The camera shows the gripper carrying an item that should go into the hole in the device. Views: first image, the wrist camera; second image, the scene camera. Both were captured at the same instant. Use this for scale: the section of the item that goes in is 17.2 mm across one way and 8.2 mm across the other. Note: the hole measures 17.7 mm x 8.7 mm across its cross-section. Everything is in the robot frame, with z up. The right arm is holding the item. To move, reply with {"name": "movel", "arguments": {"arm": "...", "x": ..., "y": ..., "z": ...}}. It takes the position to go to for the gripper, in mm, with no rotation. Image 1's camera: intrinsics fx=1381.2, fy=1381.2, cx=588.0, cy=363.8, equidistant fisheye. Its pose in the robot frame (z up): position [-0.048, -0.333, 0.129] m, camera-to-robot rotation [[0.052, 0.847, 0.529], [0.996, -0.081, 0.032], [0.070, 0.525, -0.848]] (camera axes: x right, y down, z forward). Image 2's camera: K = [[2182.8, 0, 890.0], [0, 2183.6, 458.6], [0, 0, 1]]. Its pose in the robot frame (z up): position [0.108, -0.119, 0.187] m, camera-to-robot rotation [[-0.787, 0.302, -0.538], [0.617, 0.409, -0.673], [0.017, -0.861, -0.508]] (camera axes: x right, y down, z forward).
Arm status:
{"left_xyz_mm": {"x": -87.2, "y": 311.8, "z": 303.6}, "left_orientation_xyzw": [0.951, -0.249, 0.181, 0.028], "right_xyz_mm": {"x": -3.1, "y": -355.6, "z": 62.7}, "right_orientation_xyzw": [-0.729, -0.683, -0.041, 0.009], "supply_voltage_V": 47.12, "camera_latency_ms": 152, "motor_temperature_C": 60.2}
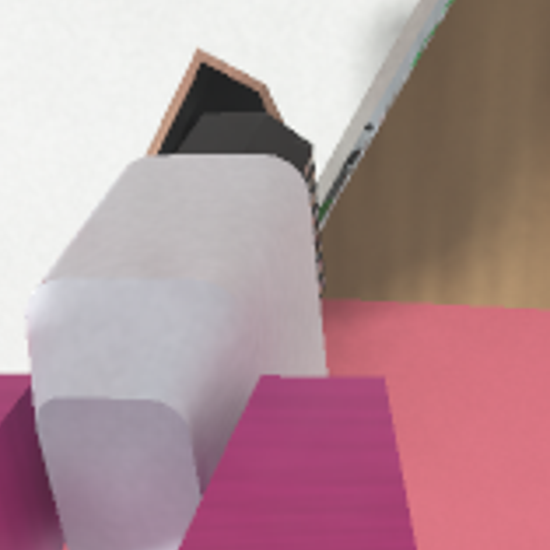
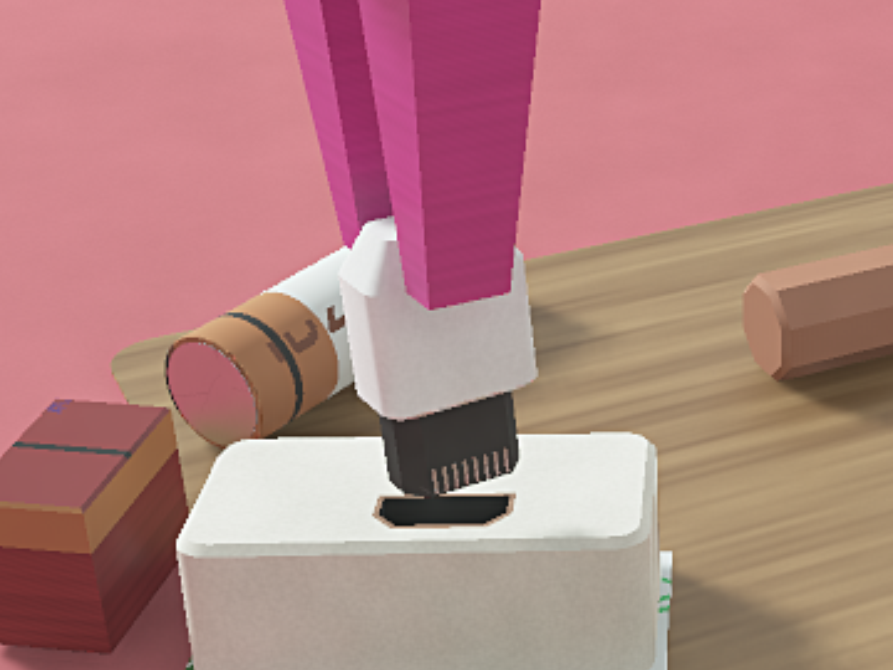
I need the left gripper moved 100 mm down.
{"name": "movel", "arguments": {"arm": "left", "x": -87.2, "y": 311.8, "z": 203.6}}
